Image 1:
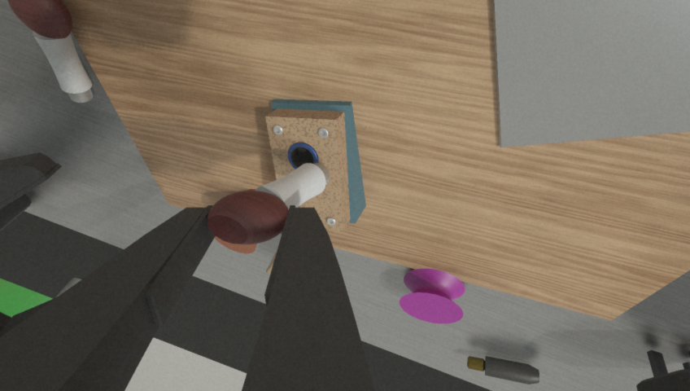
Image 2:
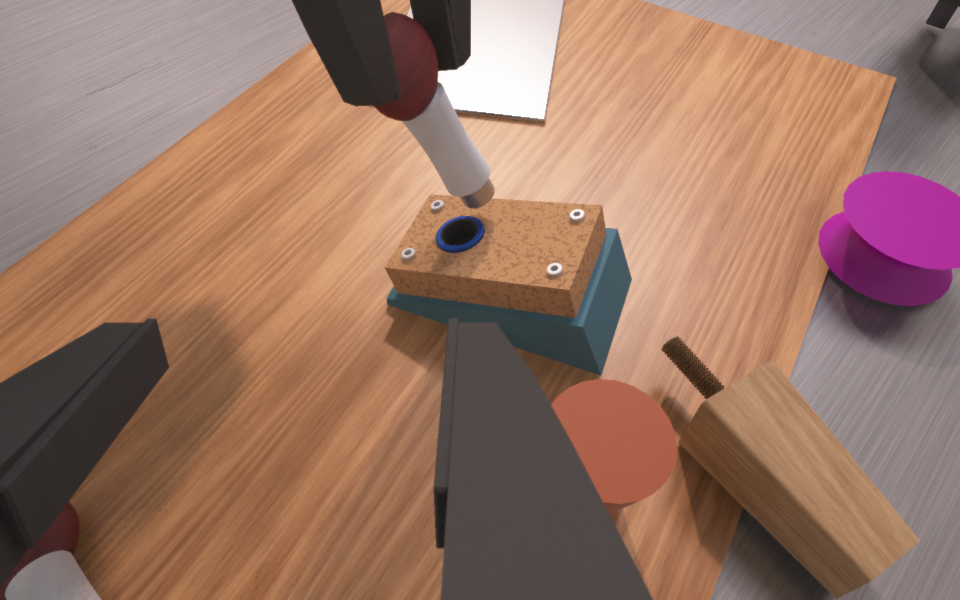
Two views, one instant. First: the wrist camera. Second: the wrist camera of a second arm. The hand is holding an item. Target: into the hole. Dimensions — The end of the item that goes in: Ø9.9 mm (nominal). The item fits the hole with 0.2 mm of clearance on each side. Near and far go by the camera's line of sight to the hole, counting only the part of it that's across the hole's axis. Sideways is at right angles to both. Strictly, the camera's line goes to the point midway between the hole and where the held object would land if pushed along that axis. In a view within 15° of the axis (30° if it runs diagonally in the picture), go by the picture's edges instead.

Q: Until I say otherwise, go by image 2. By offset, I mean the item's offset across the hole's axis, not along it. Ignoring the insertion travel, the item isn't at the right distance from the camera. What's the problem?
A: It's too far from the camera.

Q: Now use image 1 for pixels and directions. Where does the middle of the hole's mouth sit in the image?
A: (302, 158)

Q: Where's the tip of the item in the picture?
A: (319, 174)

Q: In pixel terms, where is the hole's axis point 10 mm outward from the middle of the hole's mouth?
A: (292, 168)

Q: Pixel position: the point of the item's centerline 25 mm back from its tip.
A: (285, 194)

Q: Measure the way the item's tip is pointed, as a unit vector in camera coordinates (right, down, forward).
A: [0.43, -0.34, 0.84]

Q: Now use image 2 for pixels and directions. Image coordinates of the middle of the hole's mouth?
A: (459, 231)

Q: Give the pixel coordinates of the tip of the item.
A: (479, 196)

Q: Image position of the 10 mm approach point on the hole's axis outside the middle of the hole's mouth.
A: (449, 205)

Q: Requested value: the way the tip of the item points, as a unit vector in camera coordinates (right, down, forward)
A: [0.42, 0.57, 0.71]

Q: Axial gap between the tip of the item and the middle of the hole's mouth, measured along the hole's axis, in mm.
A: 5.1 mm

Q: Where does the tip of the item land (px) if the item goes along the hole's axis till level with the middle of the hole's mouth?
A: (483, 209)

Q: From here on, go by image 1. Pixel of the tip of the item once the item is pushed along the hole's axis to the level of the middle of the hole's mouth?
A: (324, 168)
